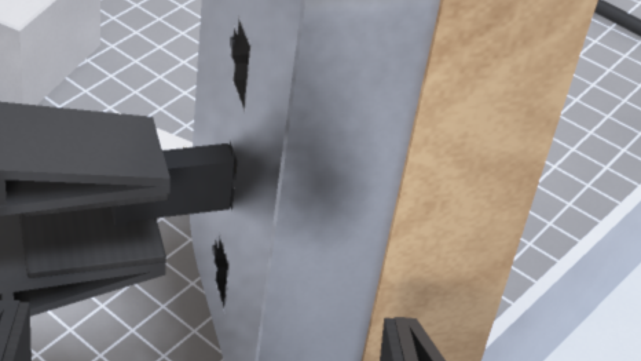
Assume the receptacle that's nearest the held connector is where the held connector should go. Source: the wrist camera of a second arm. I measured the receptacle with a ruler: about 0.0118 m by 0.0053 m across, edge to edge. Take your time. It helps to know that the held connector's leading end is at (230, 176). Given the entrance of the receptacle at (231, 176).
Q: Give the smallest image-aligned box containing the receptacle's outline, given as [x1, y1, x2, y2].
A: [225, 139, 237, 212]
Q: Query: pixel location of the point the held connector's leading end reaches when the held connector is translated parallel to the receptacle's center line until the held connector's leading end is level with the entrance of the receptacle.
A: (231, 176)
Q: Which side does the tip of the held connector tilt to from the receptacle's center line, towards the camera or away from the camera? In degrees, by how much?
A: 0 degrees
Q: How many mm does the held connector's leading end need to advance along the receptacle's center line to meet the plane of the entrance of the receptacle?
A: 0 mm
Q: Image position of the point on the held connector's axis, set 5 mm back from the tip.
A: (200, 179)
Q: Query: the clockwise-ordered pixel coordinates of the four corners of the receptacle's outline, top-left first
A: (229, 139), (237, 161), (232, 212), (225, 190)
